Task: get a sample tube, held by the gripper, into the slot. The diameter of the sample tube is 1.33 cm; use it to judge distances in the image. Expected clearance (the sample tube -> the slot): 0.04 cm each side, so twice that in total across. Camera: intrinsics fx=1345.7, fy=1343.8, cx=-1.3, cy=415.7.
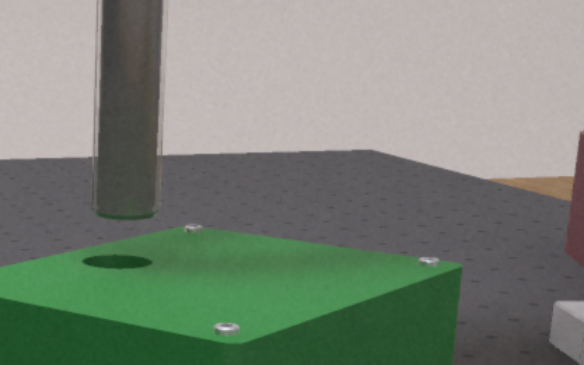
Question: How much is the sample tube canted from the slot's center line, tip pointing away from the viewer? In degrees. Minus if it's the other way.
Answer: +3

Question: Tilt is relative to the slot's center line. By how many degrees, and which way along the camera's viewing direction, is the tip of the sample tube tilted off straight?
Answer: 3° away from the camera

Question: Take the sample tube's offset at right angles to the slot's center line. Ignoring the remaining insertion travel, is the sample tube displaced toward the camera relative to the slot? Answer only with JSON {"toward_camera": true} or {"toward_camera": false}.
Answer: {"toward_camera": true}

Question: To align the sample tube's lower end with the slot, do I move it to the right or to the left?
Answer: Left

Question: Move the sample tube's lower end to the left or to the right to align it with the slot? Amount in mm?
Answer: Left, 1.3 mm
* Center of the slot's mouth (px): (117, 261)
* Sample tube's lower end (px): (125, 213)
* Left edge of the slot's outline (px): (82, 261)
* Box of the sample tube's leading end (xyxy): [94, 206, 156, 220]
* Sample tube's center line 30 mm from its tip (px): (130, 55)
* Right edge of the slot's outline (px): (152, 262)
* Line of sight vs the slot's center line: 79°
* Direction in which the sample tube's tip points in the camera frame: [0.00, 0.93, 0.36]
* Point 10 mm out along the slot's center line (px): (118, 211)
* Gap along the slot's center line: 10.3 mm
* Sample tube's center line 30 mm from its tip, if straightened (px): (129, 54)
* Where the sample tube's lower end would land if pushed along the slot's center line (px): (123, 265)
